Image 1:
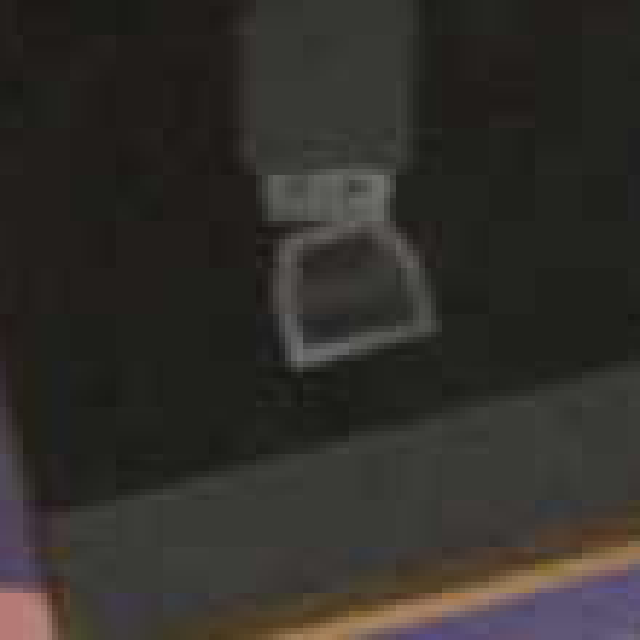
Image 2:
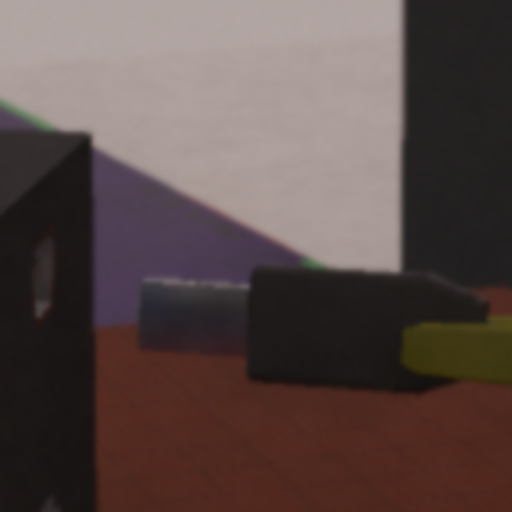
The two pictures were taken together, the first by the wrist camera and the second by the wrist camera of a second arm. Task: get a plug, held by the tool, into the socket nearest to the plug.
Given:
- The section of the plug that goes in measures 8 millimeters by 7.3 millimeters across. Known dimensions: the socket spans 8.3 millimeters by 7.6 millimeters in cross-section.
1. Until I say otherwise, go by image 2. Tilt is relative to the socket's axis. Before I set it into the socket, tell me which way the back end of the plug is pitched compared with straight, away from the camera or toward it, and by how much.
Toward the camera by 2°
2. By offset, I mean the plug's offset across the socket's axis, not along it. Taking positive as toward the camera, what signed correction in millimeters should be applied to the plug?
+1.1 mm
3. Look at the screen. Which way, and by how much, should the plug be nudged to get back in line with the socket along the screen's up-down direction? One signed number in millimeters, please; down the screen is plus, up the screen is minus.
-3.5 mm
